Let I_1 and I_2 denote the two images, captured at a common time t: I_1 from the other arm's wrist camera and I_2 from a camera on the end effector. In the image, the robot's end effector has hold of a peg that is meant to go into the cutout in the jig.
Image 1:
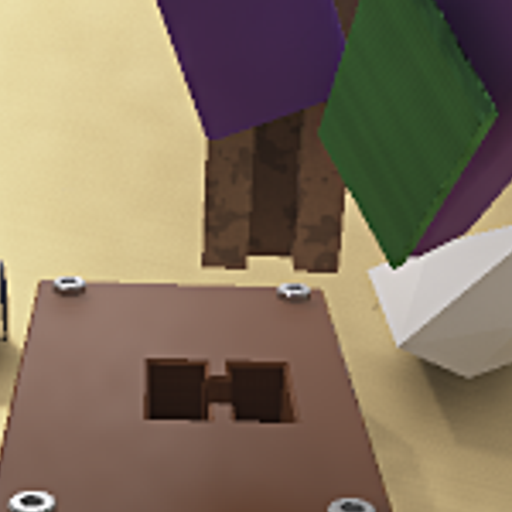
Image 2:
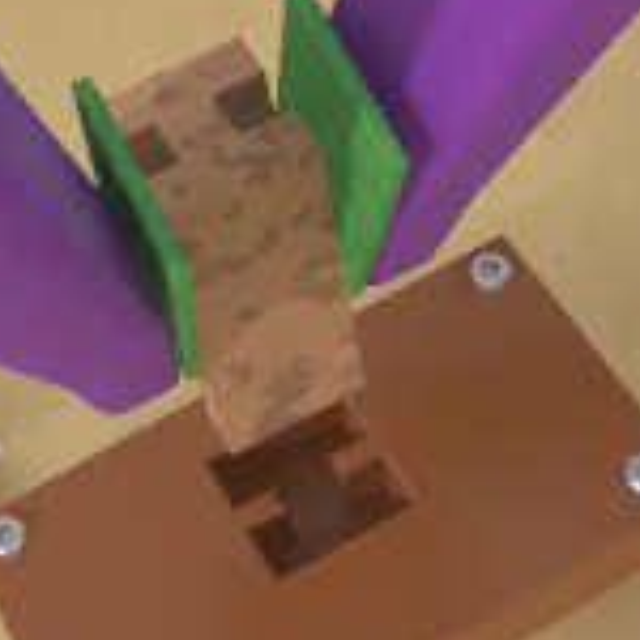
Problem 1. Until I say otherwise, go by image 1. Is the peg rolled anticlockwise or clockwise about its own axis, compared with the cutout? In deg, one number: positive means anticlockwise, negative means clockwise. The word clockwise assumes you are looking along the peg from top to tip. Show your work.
Across its tip, its midline runs from [202, 246] to [333, 251]
Matched to the cutout, that would run from [202, 247] to [332, 251]
So it's rolled about 2° clockwise
So: -2
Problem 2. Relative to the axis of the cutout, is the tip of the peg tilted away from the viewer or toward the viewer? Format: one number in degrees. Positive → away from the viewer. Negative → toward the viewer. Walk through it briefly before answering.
Tip at [267, 249]
10 mm back along its center line: [272, 174]
If it were straight, that would be at [272, 174]
The difference has a component of 0.0 px away from the viewer
At about 2.04 px/mm, that's 0.0 / 2.04 = 0.0 mm
Its top leans asin(0.0 / 10) = 0° that way
So: 0
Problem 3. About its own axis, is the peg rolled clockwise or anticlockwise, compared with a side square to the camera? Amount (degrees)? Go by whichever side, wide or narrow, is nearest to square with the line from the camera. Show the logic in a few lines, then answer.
Across its tip, its midline runs from [202, 246] to [333, 251]
Square to the camera, that would run from [202, 245] to [333, 253]
So it's rolled about 3° anticlockwise
So: anticlockwise, 3°
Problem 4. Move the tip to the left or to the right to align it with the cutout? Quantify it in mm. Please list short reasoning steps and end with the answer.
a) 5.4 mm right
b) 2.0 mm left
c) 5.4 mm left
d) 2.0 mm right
Tip at [267, 249], cutout at [219, 389]
Gap along the axis ≈ 20.4 mm
Pushed straight in, it lands at [258, 390]
Its miss has a component of 38.6 px to the right
Scale that way ≈ 7.18 px/mm
Offset = 38.6 / 7.18 = 5.4 mm
So: c
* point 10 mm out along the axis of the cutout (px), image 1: [223, 321]
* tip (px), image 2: [266, 366]
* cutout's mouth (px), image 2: [308, 479]
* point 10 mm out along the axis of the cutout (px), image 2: [298, 442]
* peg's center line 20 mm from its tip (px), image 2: [237, 269]
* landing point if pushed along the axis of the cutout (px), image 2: [290, 447]
